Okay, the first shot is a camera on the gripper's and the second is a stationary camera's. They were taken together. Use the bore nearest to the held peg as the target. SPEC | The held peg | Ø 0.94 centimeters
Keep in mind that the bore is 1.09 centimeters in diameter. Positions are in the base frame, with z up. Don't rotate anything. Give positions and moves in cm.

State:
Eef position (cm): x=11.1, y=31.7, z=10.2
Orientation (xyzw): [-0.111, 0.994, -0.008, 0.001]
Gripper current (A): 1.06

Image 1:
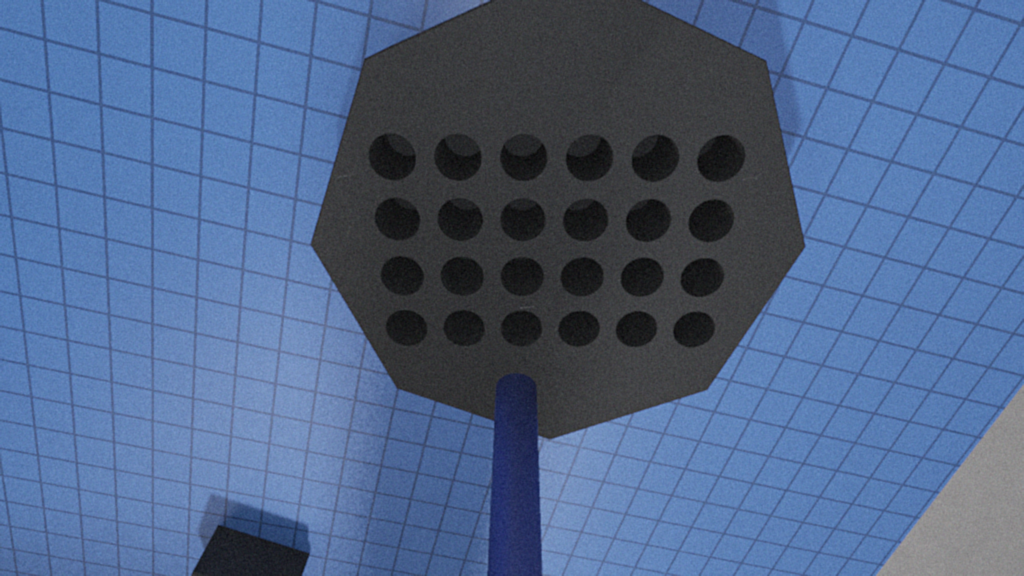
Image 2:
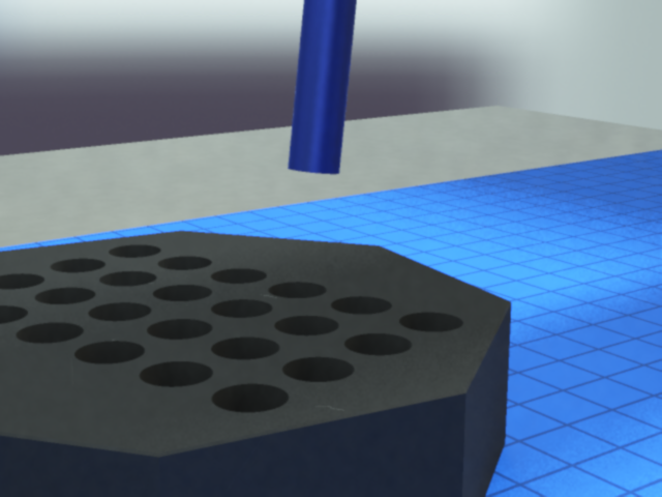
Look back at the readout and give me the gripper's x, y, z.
x=11.1, y=31.7, z=10.2

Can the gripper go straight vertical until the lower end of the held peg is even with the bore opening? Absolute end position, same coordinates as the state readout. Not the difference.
x=11.1, y=31.7, z=8.0

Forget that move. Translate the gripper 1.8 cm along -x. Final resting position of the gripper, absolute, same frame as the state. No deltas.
x=9.3, y=31.7, z=10.2

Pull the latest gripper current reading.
1.06 A
